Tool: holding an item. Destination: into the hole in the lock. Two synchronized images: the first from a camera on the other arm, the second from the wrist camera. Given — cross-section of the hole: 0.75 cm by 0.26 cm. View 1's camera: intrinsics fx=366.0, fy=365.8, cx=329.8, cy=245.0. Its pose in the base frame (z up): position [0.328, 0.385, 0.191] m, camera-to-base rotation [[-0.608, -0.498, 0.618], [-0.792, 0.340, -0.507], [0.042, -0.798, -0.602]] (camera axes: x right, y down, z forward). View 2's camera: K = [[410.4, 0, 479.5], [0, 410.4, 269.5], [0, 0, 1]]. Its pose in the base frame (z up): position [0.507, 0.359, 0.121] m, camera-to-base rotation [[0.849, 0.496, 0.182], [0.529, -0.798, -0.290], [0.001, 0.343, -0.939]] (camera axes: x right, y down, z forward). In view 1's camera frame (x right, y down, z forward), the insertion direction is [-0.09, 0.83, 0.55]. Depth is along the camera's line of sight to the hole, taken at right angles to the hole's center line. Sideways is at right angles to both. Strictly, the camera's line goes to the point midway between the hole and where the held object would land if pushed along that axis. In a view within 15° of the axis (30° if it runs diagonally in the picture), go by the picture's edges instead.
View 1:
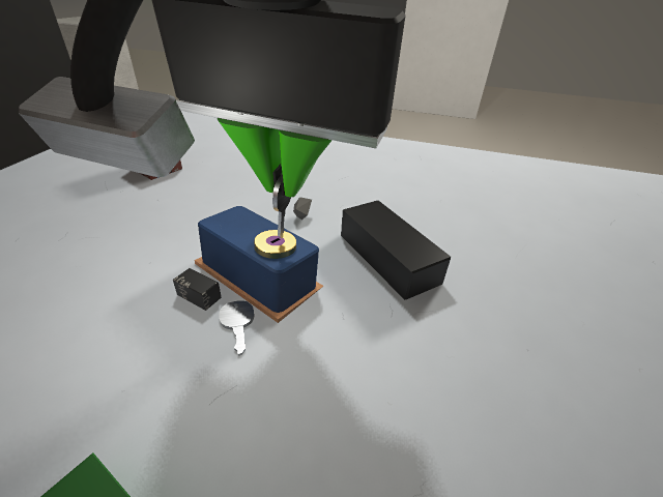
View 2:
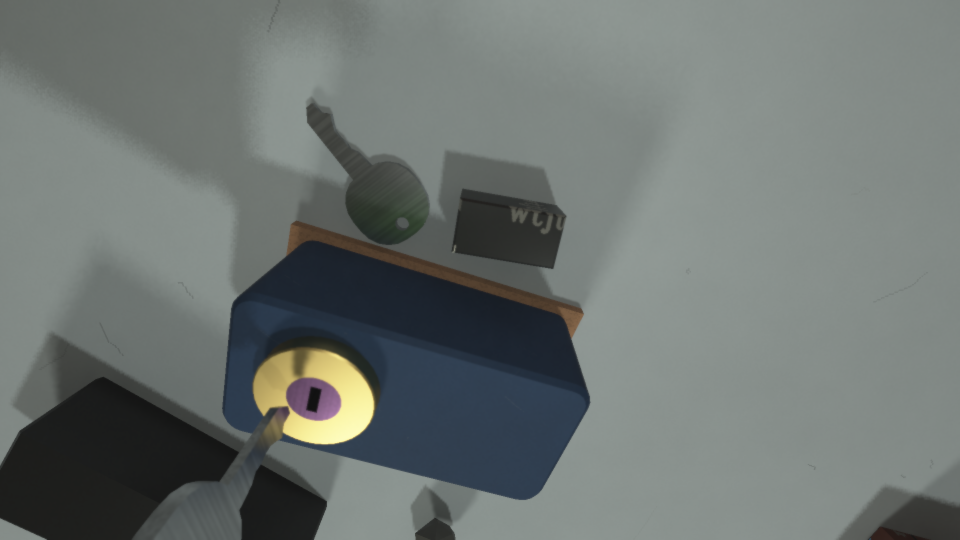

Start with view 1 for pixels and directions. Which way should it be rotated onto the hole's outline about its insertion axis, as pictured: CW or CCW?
CW
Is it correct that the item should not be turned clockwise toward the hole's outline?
No
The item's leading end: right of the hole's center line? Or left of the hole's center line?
Right
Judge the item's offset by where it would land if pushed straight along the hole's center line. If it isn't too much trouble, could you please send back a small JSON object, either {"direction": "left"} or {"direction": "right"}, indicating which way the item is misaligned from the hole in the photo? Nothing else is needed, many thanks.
{"direction": "right"}
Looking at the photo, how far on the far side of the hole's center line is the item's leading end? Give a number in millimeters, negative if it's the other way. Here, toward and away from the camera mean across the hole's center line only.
-3
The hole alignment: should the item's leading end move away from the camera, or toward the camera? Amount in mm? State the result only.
Away, 3 mm
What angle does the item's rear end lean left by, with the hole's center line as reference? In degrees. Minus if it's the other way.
-1.4
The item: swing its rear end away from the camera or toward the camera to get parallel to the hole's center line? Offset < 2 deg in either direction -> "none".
none
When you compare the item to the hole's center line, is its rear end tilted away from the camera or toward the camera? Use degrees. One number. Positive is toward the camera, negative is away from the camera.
-0.9
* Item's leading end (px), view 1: (281, 237)
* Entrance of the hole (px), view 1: (275, 240)
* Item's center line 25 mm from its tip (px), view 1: (282, 204)
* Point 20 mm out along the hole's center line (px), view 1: (275, 215)
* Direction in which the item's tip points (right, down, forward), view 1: [-0.11, 0.84, 0.54]
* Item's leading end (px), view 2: (284, 409)
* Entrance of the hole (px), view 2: (313, 399)
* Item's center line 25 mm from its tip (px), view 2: (215, 519)
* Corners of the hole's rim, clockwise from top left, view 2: (310, 386), (321, 389), (316, 412), (305, 410)
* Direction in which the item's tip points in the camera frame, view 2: [0.04, -0.43, 0.90]
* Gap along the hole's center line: 4 mm
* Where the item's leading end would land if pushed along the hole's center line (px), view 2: (293, 396)
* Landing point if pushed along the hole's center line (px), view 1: (280, 243)
